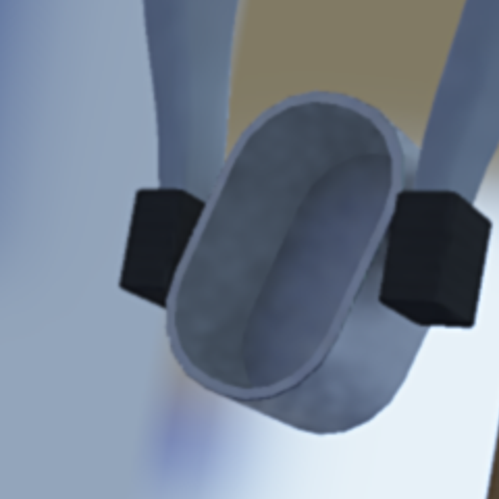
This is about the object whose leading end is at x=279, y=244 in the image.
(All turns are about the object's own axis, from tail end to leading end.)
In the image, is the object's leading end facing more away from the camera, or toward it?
toward

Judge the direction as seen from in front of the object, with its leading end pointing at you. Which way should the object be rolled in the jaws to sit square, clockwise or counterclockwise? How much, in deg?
counterclockwise, 15.9°

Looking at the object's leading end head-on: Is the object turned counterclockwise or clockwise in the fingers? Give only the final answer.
clockwise
